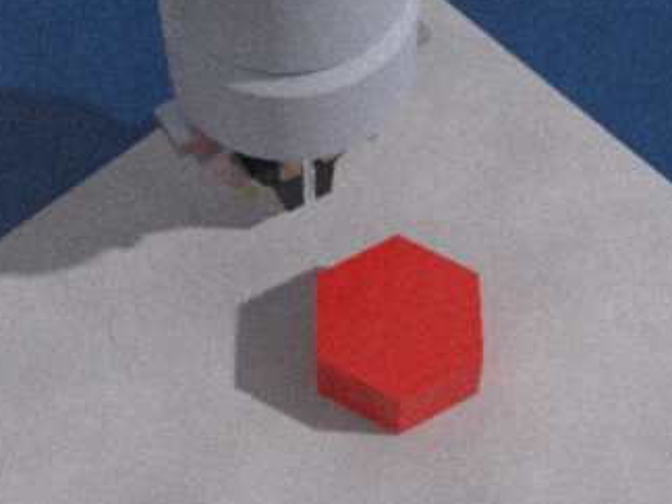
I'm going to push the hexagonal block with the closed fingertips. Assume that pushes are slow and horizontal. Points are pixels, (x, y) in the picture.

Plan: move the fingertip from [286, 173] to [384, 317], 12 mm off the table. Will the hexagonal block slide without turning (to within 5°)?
Yes.
